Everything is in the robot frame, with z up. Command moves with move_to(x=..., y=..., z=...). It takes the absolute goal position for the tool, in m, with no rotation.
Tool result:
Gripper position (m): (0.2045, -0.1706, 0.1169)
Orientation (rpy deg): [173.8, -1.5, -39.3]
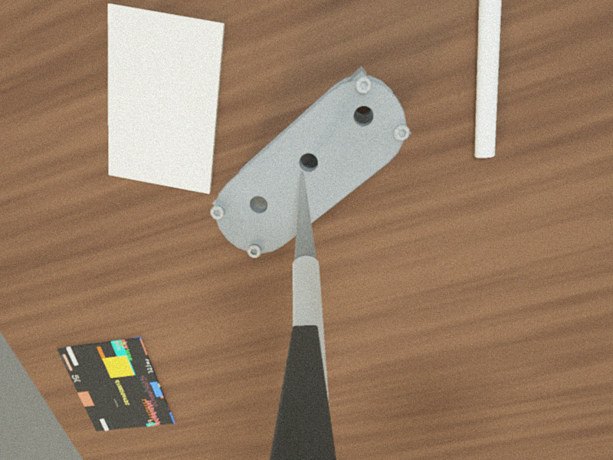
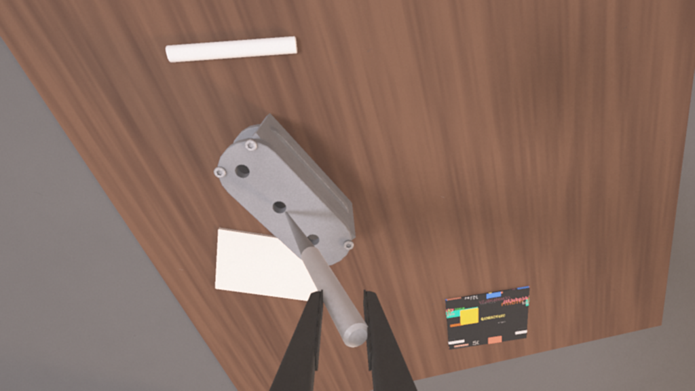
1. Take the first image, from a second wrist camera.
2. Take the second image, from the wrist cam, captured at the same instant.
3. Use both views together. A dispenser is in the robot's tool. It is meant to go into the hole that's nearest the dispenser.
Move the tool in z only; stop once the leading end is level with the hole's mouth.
move_to(x=0.2045, y=-0.1706, z=0.1156)
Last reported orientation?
[173.8, -1.5, -39.3]
